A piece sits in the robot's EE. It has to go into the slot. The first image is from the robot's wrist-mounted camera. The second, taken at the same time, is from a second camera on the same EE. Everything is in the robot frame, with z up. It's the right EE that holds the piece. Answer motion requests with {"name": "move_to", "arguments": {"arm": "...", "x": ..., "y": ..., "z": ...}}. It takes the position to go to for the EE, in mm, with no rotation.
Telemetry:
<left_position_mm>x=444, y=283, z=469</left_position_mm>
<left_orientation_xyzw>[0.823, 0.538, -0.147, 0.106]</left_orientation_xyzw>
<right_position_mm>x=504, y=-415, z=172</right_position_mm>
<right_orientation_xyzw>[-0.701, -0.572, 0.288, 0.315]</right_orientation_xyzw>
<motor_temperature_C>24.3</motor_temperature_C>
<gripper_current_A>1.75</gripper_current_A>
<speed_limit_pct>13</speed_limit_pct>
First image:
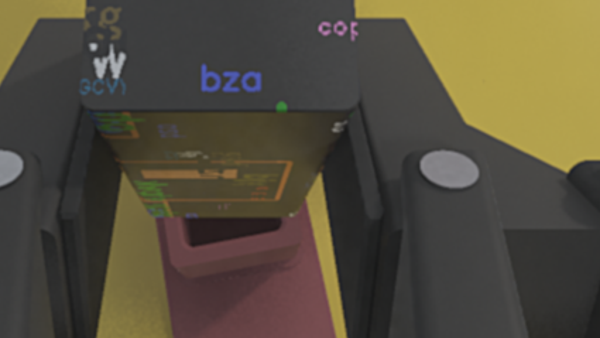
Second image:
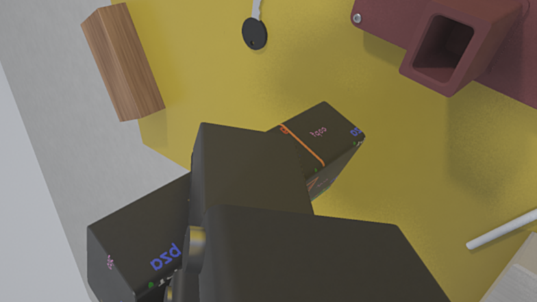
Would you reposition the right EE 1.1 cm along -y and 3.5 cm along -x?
{"name": "move_to", "arguments": {"arm": "right", "x": 469, "y": -426, "z": 172}}
